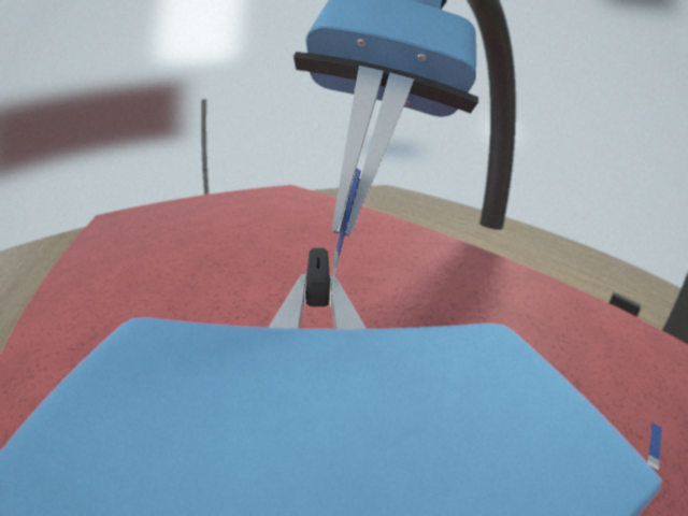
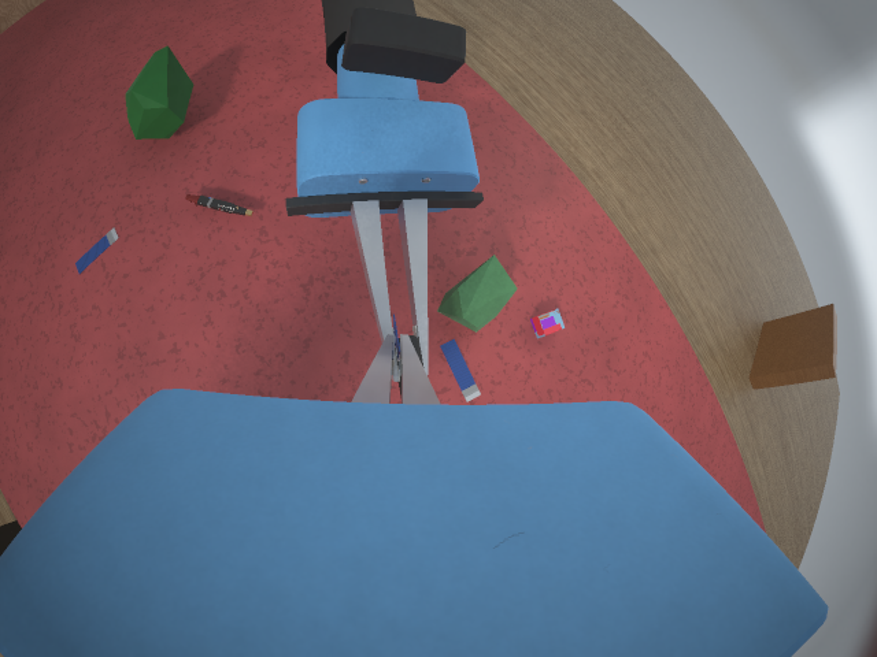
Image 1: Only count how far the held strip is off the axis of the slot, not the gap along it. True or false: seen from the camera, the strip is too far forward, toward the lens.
True
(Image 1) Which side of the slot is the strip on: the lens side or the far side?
the lens side
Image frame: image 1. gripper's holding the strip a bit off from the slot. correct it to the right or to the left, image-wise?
to the left
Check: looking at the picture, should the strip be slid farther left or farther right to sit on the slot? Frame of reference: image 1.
Farther left
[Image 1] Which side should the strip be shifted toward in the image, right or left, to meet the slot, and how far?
Left, 8.0 mm
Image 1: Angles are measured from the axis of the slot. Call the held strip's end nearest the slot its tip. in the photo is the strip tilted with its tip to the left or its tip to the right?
left
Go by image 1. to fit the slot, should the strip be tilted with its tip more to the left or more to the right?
right
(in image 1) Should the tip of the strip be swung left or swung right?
It should be swung right.
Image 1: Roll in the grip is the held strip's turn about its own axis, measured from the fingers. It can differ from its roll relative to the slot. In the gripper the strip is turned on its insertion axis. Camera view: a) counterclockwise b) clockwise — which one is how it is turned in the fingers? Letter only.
a
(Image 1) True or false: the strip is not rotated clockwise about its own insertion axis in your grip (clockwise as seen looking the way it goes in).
True
